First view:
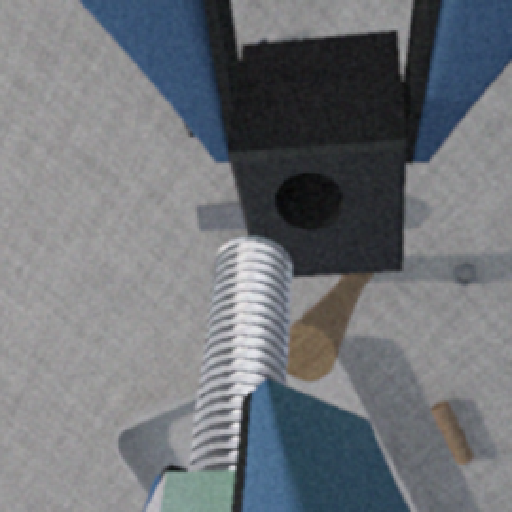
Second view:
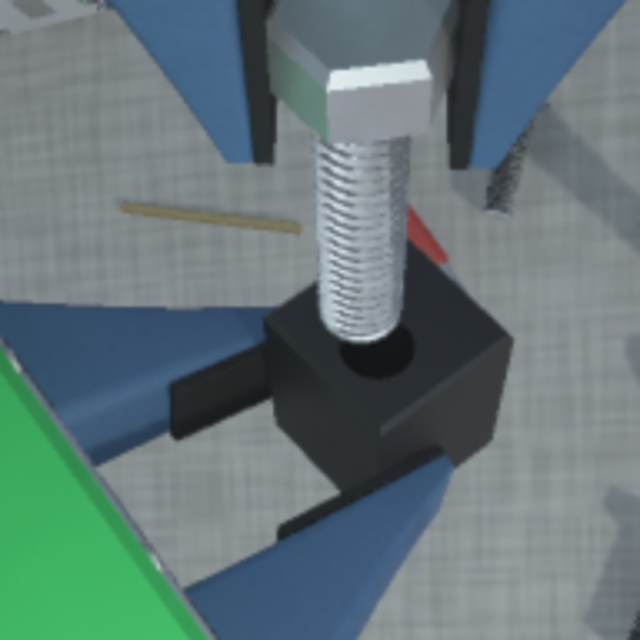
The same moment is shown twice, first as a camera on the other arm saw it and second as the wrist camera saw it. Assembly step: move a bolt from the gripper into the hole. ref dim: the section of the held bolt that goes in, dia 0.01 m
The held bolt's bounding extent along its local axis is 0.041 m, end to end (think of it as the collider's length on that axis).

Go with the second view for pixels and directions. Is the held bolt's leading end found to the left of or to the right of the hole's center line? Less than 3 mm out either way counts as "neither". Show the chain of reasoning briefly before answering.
Tip at (360,309), hole at (377,346)
Gap along the axis ≈ 20.6 mm
Pushed straight in, it lands at (359,405)
Its miss has a component of 16.5 px to the left
Scale that way ≈ 7.28 px/mm
Offset = 16.5 / 7.28 = 2.3 mm
So: neither
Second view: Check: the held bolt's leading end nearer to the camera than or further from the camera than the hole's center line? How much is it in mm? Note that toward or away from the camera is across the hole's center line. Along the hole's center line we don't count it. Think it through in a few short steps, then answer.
The second view: tip at (360,309), hole at (377,346)
The first view: tip at (254,263), hole at (309,202)
Let g be the gap along the axis, d the offset away from the second view's camera, and s the offset to the right in the second view
s ≈ -2.3 mm
In the second view it looks 4.2 mm out along the axis: 0.58 g + 0.81 d + 0.01 s = 4.2
In the first view it looks -6.7 mm across the axis (right is positive): 0.83 d - 0.55 s = -6.7
Solving: g = 20.7 mm, d = -9.6 mm
So: 9.6 mm nearer
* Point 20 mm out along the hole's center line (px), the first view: (306,302)
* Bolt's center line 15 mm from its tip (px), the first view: (245,358)
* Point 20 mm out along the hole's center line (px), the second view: (380,247)
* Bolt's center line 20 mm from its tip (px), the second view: (361,185)
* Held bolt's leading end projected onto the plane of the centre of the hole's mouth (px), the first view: (264,158)
